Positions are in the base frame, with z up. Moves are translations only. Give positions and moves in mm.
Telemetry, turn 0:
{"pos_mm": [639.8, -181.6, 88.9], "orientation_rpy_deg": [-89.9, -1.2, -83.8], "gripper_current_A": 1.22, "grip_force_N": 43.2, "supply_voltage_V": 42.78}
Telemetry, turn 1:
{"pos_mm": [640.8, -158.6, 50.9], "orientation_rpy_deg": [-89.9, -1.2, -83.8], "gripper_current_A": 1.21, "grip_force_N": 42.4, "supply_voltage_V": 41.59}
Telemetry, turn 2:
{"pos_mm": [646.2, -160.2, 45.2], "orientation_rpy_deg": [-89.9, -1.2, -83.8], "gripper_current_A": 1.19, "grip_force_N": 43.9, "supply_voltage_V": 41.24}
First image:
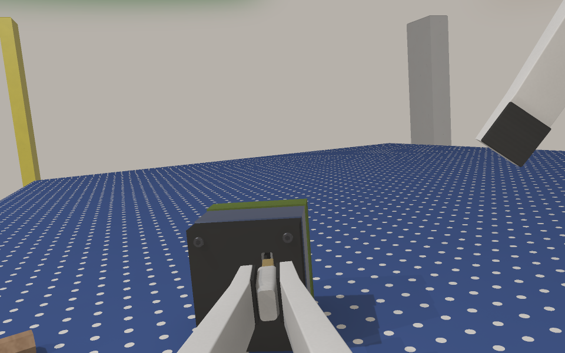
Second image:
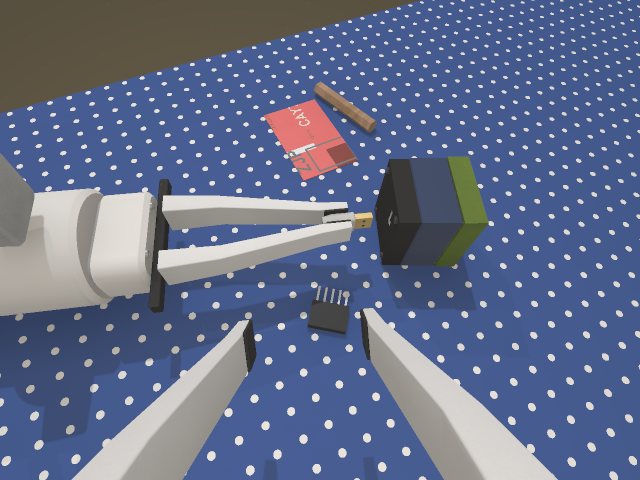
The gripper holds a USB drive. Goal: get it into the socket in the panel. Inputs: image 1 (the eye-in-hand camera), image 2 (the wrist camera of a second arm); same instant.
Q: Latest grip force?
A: 43.9 N
